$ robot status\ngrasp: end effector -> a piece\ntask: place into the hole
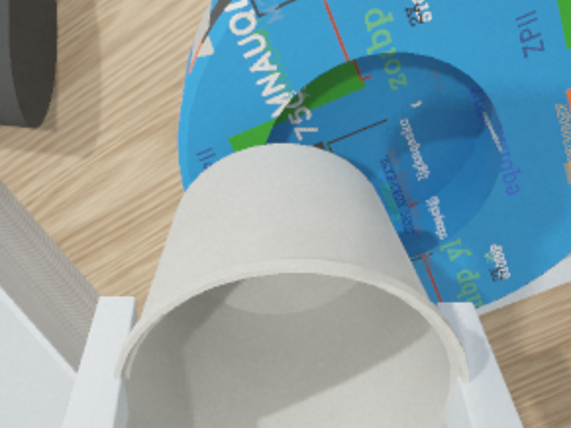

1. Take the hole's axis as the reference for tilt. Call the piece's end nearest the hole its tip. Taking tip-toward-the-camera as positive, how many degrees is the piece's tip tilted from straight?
2 degrees
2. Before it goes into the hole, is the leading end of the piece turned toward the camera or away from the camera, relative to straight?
toward
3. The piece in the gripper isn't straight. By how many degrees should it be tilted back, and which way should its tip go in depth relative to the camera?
2°, tip away from the camera
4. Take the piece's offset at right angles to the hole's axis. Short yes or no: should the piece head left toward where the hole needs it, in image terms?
No
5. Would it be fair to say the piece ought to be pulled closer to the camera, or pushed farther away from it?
pulled
